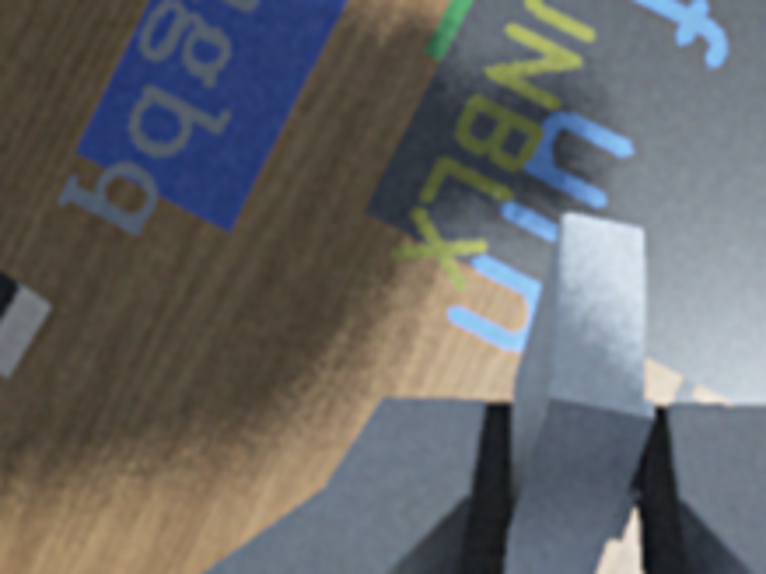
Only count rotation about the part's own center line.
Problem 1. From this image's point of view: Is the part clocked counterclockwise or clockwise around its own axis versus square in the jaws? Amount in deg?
13° clockwise
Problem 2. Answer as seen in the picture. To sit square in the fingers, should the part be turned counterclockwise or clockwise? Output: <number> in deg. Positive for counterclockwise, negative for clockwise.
13
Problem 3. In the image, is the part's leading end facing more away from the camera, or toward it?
away
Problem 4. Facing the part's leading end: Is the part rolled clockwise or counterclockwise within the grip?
counterclockwise
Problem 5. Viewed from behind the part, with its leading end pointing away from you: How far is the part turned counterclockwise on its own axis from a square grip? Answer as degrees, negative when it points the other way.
-13
